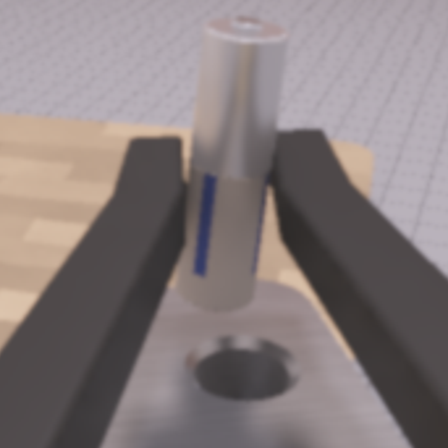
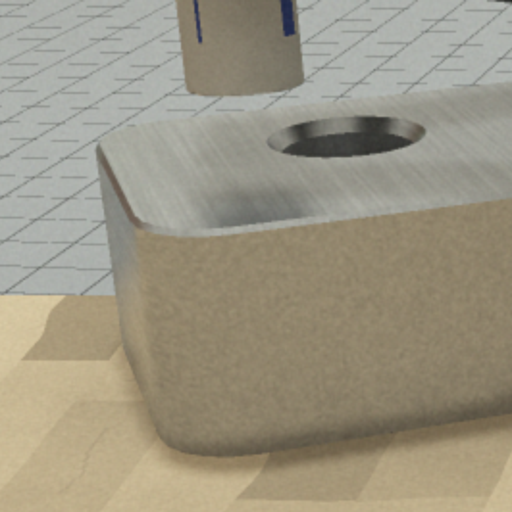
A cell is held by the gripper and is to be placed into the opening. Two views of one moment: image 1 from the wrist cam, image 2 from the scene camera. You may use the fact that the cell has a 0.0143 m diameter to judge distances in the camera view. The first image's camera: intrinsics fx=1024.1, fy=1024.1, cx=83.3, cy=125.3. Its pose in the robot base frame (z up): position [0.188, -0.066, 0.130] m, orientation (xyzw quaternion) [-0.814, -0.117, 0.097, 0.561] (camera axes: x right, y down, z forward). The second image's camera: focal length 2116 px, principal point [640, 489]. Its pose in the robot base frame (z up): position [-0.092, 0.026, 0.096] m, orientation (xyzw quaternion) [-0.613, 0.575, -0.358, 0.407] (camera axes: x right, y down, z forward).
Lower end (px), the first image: [214, 292]
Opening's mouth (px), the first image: [242, 366]
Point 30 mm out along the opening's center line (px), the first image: [247, 210]
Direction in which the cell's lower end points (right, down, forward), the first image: [-0.06, 0.93, 0.35]
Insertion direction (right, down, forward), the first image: [0.03, 0.94, 0.35]
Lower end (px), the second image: [245, 88]
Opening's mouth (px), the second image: [346, 136]
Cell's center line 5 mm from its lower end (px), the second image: [241, 47]
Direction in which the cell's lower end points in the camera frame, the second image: [0.05, 0.94, 0.33]
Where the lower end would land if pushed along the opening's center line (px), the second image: [252, 151]
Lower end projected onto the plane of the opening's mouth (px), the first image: [213, 330]

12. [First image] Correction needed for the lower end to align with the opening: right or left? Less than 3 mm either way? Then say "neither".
Right

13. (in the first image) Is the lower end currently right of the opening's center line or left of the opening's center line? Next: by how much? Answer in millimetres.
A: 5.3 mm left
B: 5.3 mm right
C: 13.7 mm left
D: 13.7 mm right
A

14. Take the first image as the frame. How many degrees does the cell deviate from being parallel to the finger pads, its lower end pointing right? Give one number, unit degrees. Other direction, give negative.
-8.6

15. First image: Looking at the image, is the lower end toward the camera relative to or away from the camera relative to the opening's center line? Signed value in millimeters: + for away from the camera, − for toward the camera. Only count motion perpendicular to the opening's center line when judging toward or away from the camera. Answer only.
11.3

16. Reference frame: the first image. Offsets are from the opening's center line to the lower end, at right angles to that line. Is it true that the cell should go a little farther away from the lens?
No

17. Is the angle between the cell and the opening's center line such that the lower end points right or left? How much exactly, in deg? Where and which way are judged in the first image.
Left, 5.0°
